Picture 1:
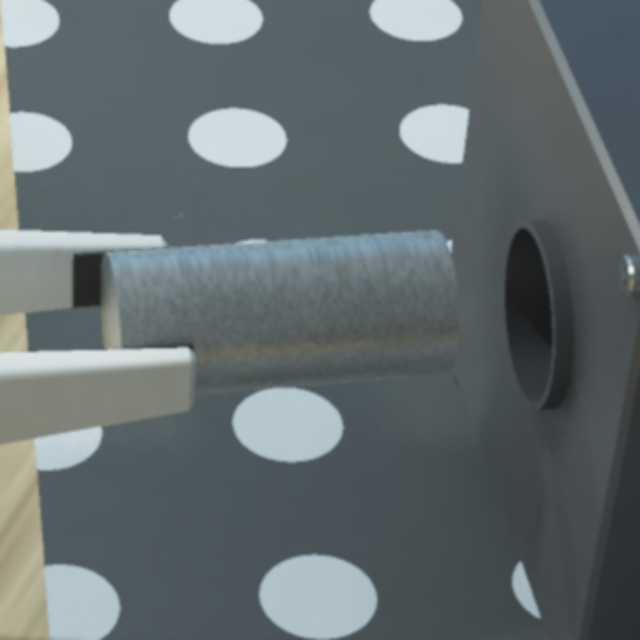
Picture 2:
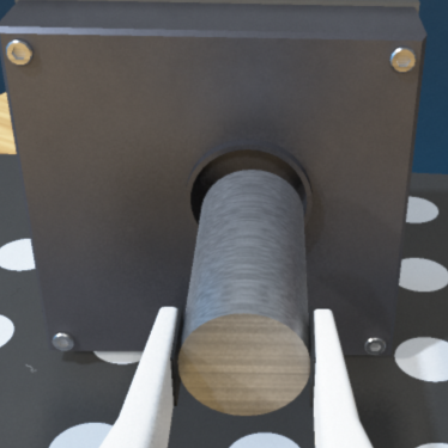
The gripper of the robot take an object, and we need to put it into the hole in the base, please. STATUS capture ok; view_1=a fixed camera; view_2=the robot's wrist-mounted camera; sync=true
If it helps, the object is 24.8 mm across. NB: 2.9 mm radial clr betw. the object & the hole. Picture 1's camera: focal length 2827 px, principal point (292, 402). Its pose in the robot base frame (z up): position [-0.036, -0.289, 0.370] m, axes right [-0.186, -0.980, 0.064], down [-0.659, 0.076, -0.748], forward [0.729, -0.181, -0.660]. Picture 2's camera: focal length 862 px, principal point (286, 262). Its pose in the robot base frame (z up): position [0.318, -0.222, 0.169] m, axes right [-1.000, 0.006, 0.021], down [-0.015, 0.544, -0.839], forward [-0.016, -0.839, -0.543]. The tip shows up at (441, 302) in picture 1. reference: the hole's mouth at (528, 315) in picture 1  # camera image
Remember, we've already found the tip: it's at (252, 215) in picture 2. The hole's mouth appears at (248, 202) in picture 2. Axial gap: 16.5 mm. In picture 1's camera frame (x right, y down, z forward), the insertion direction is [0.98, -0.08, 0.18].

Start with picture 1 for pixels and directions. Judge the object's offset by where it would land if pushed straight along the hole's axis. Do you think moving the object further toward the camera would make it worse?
Yes
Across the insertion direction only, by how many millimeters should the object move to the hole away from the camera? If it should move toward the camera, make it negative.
+4.7 mm
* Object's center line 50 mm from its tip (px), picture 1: (151, 323)
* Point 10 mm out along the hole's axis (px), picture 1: (472, 319)
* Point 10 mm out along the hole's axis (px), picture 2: (247, 221)
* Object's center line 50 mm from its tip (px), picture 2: (245, 343)
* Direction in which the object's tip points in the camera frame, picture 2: [-0.01, -0.54, 0.84]
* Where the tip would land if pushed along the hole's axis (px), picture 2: (254, 183)
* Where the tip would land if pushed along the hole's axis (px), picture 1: (534, 296)
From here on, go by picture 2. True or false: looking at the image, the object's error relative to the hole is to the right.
True
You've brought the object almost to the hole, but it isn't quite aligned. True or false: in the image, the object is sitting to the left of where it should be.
False
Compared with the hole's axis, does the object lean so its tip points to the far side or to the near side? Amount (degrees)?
0°
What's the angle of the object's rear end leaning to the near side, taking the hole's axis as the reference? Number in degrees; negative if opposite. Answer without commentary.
0
